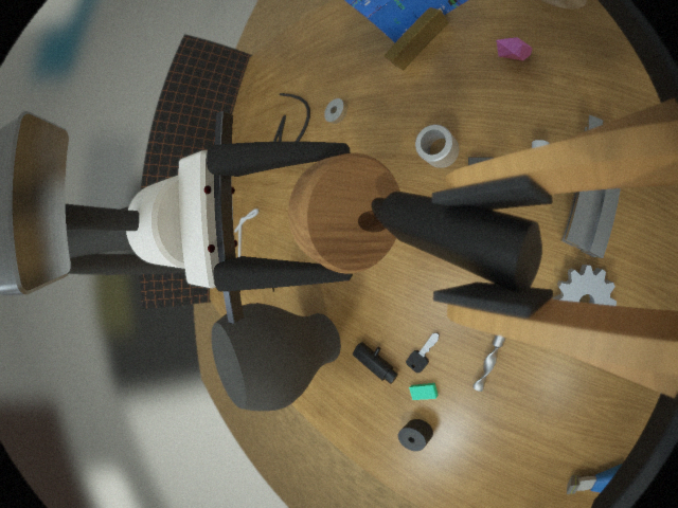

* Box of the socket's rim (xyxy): [357, 210, 389, 232]
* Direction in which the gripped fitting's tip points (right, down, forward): [-0.43, -0.31, 0.85]
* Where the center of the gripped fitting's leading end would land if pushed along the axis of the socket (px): (367, 209)
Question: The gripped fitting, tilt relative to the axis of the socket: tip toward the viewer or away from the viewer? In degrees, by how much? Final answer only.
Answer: 3° away
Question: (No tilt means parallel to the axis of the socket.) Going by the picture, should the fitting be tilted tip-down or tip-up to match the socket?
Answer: tip-down
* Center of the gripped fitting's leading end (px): (385, 212)
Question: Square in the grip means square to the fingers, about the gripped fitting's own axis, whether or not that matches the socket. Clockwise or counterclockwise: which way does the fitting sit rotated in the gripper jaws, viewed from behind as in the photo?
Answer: Clockwise
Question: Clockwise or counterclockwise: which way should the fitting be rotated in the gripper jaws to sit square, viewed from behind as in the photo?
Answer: Counterclockwise
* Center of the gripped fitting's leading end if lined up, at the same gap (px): (392, 225)
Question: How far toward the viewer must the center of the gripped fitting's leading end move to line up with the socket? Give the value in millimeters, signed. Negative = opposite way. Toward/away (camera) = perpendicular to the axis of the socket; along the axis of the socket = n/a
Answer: -4.8
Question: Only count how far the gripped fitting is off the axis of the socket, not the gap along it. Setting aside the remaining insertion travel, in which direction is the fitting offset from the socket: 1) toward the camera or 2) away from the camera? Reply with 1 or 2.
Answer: 1
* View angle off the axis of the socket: 39°
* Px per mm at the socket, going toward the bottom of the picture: 2.4
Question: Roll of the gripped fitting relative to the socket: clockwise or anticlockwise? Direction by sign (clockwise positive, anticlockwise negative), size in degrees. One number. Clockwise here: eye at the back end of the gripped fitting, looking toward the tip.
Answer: 31
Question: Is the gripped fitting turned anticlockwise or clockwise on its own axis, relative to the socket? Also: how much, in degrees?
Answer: 31° clockwise
